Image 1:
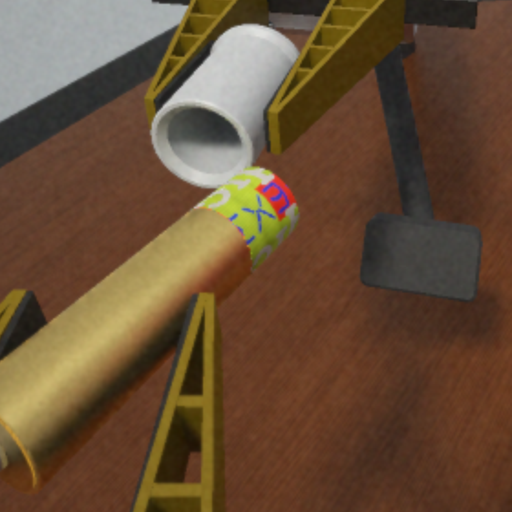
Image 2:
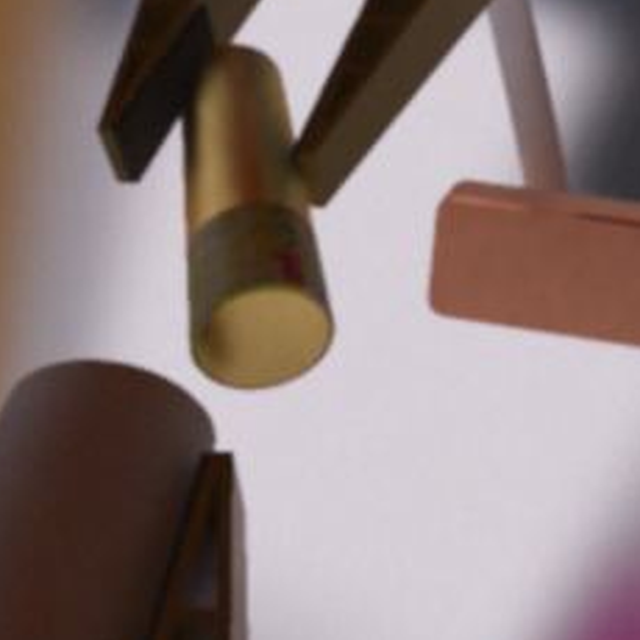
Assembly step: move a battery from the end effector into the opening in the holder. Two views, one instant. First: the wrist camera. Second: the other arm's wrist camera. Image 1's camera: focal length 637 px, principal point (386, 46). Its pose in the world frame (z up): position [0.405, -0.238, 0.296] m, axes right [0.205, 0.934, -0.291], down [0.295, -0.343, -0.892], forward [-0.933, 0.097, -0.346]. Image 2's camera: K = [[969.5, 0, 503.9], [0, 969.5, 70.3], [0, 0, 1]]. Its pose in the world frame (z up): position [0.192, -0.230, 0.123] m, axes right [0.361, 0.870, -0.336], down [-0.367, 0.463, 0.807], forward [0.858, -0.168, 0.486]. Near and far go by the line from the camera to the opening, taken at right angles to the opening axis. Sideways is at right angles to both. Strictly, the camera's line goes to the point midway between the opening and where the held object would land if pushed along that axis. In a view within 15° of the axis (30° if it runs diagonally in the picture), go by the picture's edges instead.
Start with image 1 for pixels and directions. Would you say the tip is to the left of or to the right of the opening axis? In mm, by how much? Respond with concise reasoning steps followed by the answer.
Tip at (266, 201), opening at (201, 146)
Gap along the axis ≈ 7.3 mm
Pushed straight in, it lands at (276, 181)
Its miss has a component of 82.3 px to the right
Scale that way ≈ 4.22 px/mm
Offset = 82.3 / 4.22 = 19.5 mm
So: Right, 19.5 mm
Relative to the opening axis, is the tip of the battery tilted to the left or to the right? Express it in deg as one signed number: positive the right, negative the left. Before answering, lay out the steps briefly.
Tip at (266, 201)
50 mm back along its center line: (82, 367)
If it were straight, that would be at (159, 406)
The difference has a component of 86.3 px to the left
At about 6.21 px/mm, that's 86.3 / 6.21 = 13.9 mm
Its back end leans asin(13.9 / 50) = 16° that way, so its tip points to the right
So: 16
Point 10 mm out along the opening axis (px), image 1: (182, 172)
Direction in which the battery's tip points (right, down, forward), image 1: [0.45, -0.34, 0.82]
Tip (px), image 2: (264, 340)
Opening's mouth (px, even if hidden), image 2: (113, 425)
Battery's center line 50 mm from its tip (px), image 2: (237, 130)
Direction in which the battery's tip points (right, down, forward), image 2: [0.29, 0.48, -0.82]
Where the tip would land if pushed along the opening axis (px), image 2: (251, 387)
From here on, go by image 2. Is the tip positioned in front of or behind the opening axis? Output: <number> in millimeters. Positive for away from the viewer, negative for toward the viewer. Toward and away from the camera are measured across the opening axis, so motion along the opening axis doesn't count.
-13.4
